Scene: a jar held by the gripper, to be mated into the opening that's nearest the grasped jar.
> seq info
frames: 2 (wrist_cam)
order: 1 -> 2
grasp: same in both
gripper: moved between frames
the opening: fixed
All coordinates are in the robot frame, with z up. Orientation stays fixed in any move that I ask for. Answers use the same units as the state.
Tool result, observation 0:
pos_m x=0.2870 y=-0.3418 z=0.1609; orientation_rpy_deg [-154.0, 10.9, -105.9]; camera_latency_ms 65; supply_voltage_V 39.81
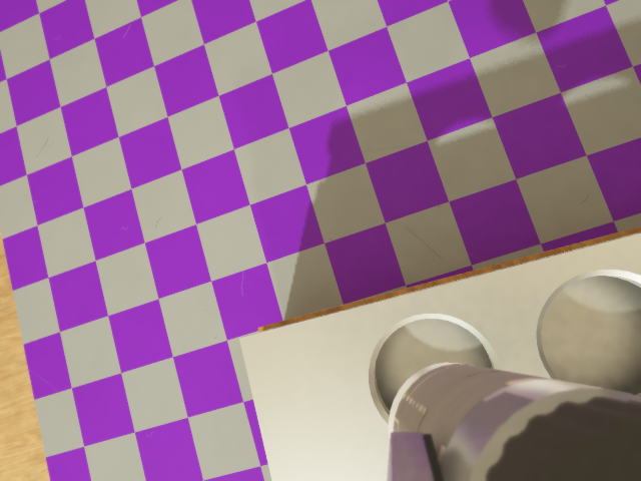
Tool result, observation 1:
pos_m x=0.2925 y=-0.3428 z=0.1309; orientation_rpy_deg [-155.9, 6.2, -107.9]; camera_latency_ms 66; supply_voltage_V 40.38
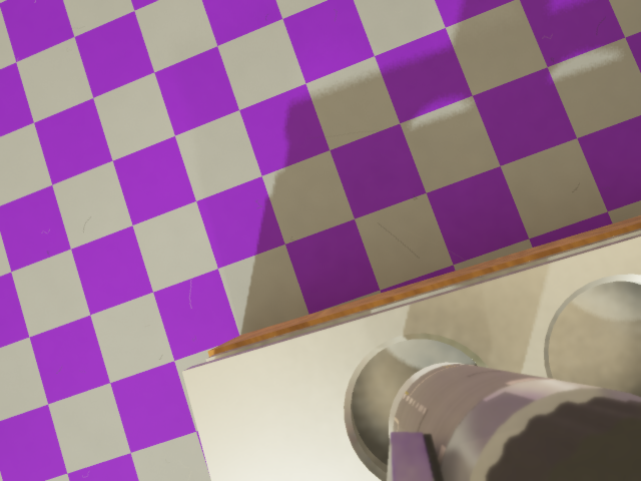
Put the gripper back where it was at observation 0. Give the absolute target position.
x=0.2870 y=-0.3418 z=0.1609
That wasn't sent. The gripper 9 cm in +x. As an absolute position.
x=0.3825 y=-0.3428 z=0.1309
